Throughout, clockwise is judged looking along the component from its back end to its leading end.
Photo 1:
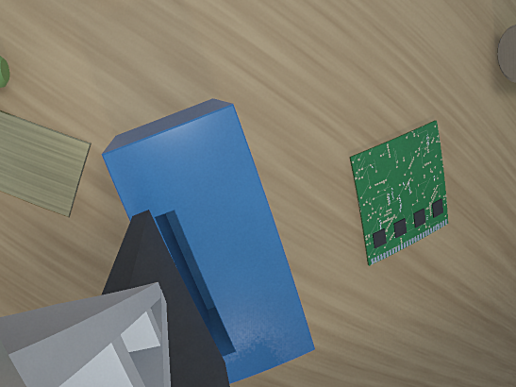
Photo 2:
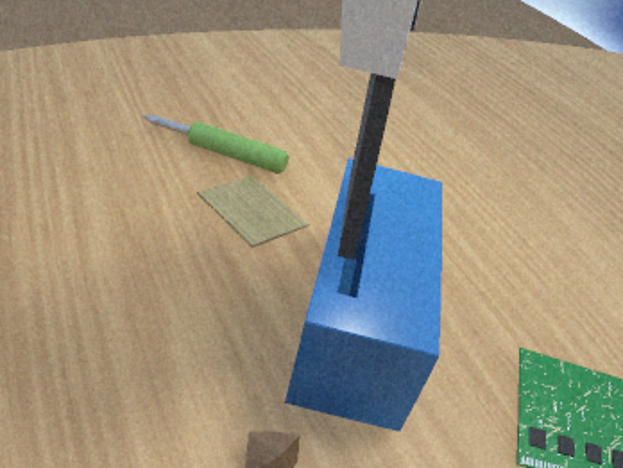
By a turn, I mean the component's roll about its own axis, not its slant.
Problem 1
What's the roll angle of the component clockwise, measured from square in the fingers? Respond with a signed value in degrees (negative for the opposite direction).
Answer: -6
